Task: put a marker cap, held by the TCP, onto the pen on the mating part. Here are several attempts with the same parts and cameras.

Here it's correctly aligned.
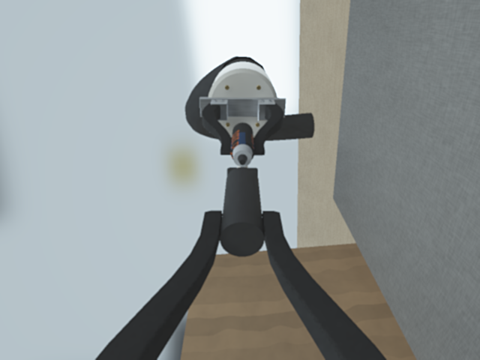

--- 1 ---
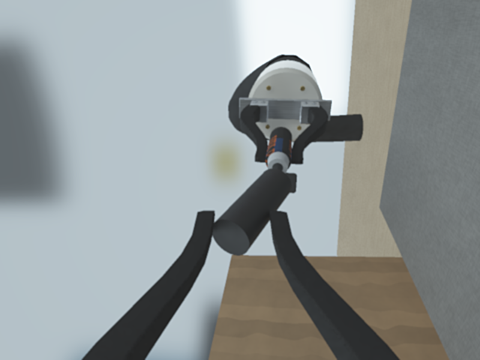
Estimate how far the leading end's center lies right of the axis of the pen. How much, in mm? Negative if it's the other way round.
+0.1
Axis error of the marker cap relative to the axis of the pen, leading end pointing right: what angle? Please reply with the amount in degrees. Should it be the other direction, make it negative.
+19
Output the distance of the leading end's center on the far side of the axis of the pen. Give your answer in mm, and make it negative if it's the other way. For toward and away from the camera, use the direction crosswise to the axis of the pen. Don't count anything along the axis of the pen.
+0.6
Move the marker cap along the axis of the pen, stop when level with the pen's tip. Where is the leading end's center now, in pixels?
(277, 173)

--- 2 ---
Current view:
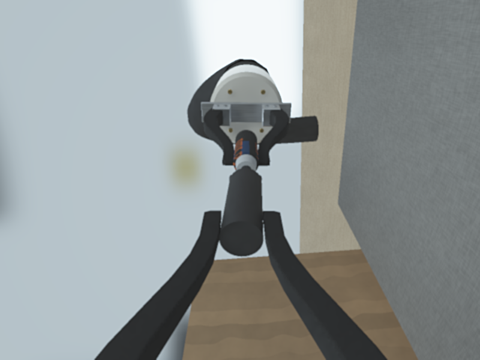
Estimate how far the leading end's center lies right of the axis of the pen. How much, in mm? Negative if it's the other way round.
-0.3
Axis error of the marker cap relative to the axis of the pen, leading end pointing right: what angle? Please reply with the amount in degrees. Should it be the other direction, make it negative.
+2
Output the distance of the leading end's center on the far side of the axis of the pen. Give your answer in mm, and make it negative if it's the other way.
+0.2
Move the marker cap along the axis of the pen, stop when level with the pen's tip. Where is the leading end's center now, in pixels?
(245, 174)

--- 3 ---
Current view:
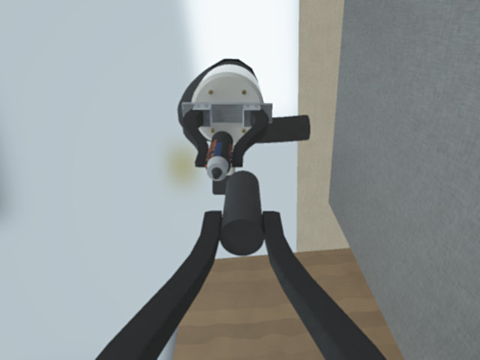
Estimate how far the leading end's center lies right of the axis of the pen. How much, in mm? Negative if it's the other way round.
+16.1
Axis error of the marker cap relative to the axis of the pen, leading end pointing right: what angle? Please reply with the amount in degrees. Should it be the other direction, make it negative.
+1
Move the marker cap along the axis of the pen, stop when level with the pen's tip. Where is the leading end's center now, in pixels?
(242, 178)

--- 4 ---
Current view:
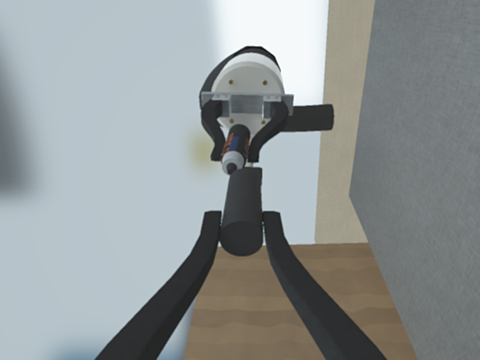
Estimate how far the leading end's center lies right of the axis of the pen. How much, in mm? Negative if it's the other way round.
+9.2
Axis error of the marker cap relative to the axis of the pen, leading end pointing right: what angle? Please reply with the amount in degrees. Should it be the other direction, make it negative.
-2
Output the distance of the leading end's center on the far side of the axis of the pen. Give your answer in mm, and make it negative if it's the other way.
+0.9
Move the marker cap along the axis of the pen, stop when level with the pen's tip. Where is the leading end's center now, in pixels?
(245, 176)

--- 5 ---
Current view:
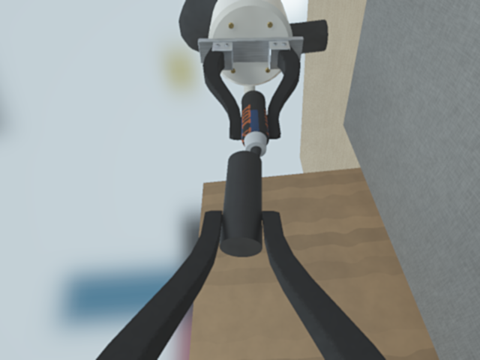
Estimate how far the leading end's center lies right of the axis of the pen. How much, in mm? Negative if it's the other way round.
-6.5
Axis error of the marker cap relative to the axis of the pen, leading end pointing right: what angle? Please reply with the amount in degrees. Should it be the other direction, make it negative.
+3
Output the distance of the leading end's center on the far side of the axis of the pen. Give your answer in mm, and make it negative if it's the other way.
-2.3
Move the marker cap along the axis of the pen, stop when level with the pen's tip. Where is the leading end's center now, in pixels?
(244, 154)

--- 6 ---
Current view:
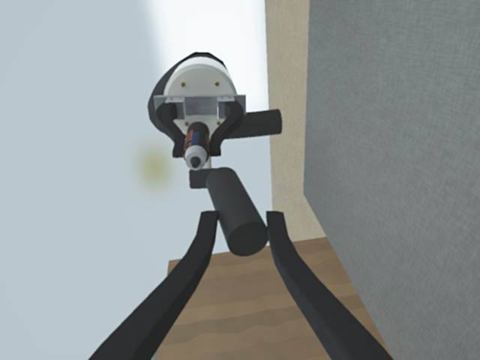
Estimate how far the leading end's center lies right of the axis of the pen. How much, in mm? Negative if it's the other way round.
+15.7
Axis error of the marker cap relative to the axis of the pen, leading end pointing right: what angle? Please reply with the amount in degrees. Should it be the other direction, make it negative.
-11
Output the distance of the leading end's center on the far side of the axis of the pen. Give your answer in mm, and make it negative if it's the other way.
+3.4
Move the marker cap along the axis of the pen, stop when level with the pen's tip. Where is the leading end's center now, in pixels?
(221, 170)

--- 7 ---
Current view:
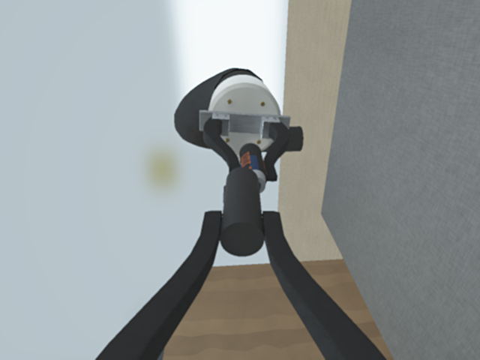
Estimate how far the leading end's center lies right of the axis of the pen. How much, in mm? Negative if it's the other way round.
-7.4
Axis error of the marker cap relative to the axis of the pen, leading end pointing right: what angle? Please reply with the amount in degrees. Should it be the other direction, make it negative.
+2
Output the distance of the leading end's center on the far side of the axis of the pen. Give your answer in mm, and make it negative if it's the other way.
-8.0
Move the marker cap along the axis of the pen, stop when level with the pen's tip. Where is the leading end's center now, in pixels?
(242, 180)
